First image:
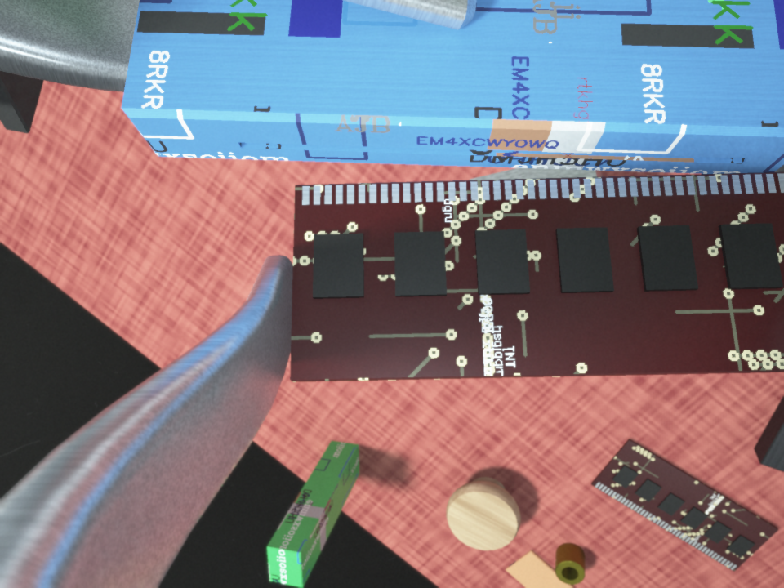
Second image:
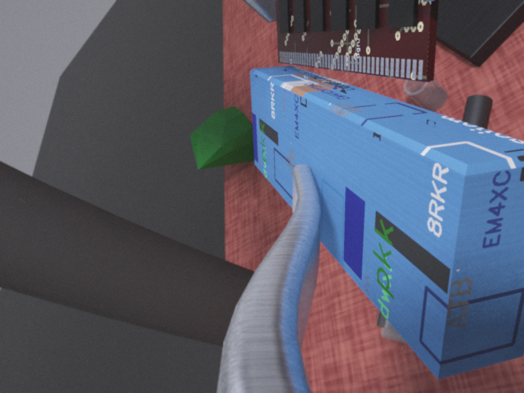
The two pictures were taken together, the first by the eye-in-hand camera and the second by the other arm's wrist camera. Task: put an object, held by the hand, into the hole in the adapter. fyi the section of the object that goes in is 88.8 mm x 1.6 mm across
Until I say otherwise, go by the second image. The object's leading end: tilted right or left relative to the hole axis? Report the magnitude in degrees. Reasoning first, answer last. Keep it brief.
Leading end at (331, 69)
10 mm back along its center line: (330, 31)
If it were straight, that would be at (331, 31)
The difference has a component of 0.9 px left
At about 3.76 px/mm, that's 0.9 / 3.76 = 0.2 mm
Its tail end leans asin(0.2 / 10) = 1° that way, so its leading end points right
So: right, 1 degree
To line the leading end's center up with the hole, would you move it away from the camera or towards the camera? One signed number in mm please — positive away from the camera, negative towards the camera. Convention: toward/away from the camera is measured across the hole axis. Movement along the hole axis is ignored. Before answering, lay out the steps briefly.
The second image: leading end at (331, 69), hole at (337, 88)
The first image: leading end at (542, 179), hole at (489, 153)
Let g be the gap along the axis, d the offset away from the second image's camera, and s the offset to the right in the second image
s ≈ -1.7 mm
In the second image it looks 5.3 mm out along the axis: 0.99 g + 0.17 d = 5.3
In the first image it looks 9.4 mm across the axis (right is positive): 0.86 d - 0.52 s = 9.4
Solving: g = 3.7 mm, d = 9.9 mm
So: -9.9
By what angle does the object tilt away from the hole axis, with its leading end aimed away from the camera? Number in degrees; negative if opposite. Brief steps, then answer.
If it were straight, the object would be seen about 82° from end-on
It's seen about 85° from end-on
Its tail end leans 85 - 82 = 3° away from the camera, so its leading end points towards the camera
So: -3
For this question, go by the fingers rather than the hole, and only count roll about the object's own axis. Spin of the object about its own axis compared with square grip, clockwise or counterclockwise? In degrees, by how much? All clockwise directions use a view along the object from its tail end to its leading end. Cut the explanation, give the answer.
0 degrees
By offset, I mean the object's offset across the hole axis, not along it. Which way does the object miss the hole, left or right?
left
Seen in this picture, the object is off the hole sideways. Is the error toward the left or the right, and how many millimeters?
Toward the left, 1.7 mm
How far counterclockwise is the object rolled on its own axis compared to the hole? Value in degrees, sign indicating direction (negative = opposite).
1
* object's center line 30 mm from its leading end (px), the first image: (556, 345)
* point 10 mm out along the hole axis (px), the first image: (489, 205)
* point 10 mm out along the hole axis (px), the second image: (338, 48)
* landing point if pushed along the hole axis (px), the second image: (330, 82)
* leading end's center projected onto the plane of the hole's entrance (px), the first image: (542, 161)
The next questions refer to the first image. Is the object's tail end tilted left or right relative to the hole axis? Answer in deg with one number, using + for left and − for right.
-3
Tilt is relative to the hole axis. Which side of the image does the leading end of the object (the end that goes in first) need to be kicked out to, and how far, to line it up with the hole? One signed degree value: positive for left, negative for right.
-3°
